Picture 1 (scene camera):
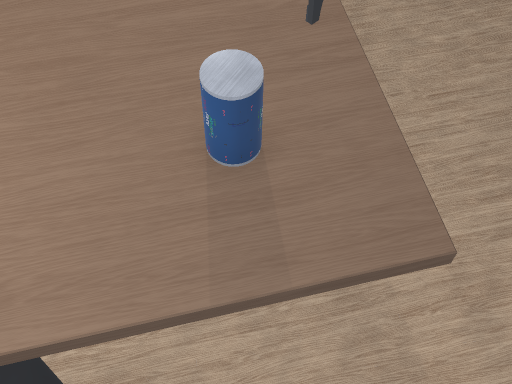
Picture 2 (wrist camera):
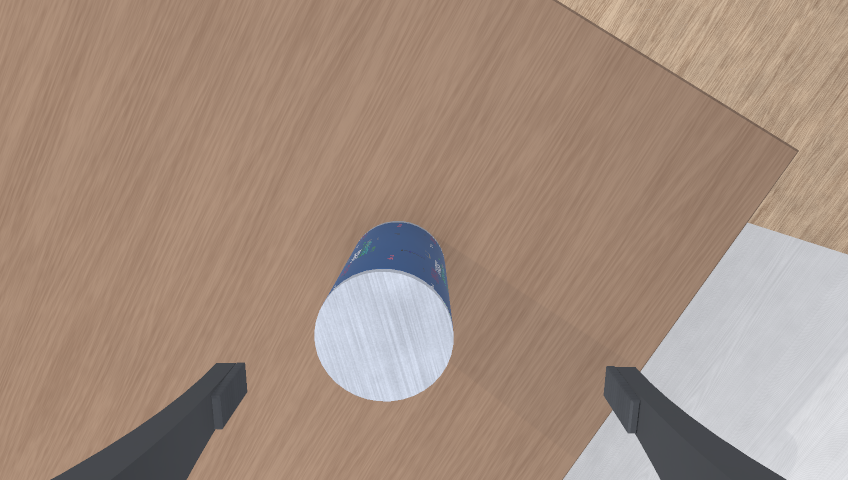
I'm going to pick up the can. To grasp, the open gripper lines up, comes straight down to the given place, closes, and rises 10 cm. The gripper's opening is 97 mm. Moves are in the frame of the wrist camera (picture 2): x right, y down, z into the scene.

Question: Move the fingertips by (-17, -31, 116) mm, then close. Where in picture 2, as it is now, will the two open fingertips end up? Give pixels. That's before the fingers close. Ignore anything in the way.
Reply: (292, 252) and (487, 254)

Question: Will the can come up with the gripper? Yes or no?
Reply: No

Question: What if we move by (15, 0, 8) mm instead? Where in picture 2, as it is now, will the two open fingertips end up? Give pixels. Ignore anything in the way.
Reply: (308, 369) and (646, 373)

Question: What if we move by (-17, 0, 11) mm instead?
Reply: (202, 367) and (533, 370)

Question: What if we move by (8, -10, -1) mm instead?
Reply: (274, 341) and (633, 345)
